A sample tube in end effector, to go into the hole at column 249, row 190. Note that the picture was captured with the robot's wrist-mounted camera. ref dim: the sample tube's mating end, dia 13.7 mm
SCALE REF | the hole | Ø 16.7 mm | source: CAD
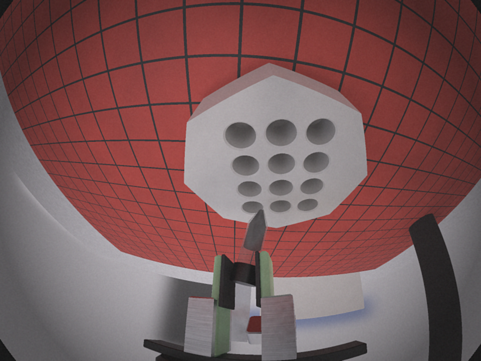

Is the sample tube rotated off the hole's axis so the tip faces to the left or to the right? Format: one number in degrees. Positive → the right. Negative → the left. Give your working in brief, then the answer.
Tip at (261,209)
50 mm back along its center line: (243,277)
If it were straight, that would be at (259,279)
The difference has a component of 15.9 px to the left
At about 1.7 px/mm, that's 15.9 / 1.7 = 9.4 mm
Its rear end leans asin(9.4 / 50) = 11° that way, so its tip points to the right
Answer: 11

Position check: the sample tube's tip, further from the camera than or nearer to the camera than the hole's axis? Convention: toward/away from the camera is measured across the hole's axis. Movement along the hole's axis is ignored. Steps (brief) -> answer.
Tip at (261,209), hole at (249,190)
Gap along the axis ≈ 7.4 mm
Pushed straight in, it lands at (261,201)
Its miss has a component of 10.5 px further from the camera
Scale that way ≈ 0.87 px/mm
Offset = 10.5 / 0.87 = 12.1 mm
Answer: Further

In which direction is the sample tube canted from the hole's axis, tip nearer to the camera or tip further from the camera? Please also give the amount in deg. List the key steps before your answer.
If it were straight, the sample tube would be seen about 56° from end-on
It's seen about 60° from end-on
Its rear end leans 60 - 56 = 4° further from the camera, so its tip points nearer to the camera
Answer: 4 deg nearer
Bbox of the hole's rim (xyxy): [237, 182, 261, 197]
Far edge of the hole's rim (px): (249,197)
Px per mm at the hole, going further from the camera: 0.9
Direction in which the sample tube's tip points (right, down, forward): [0.26, -0.75, 0.61]
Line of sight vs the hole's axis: 50 deg
